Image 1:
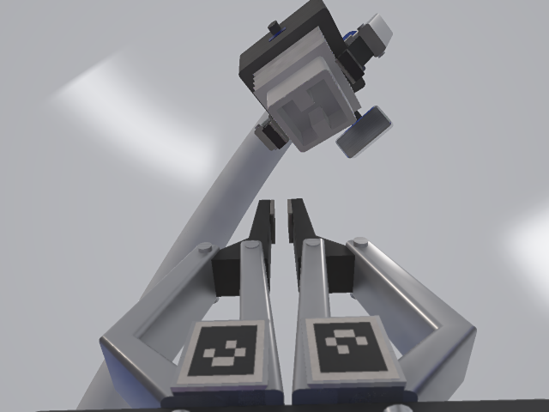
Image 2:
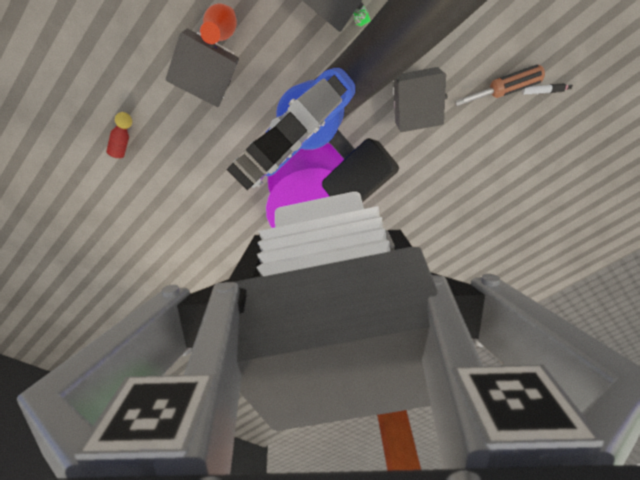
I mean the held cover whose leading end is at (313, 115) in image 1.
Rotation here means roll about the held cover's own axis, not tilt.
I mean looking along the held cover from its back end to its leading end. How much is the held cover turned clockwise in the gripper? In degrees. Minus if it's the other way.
-8.7
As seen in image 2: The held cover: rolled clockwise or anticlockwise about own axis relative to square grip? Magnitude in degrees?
8.7 degrees anticlockwise
